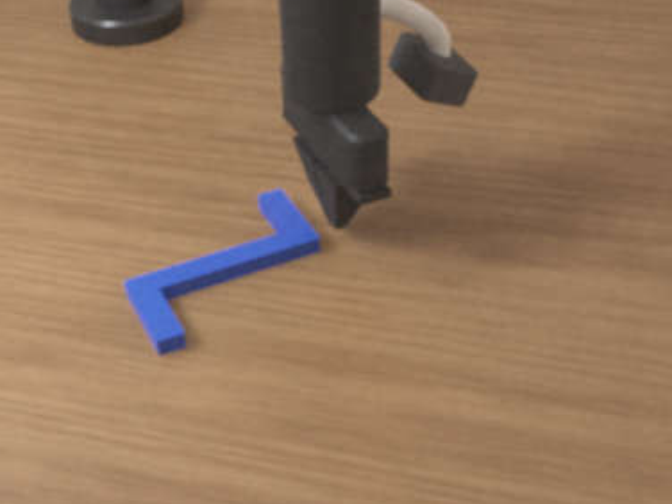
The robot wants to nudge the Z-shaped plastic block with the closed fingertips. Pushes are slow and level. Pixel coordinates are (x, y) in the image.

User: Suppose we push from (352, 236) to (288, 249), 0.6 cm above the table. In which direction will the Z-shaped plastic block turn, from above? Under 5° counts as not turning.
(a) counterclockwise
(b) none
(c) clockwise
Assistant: b
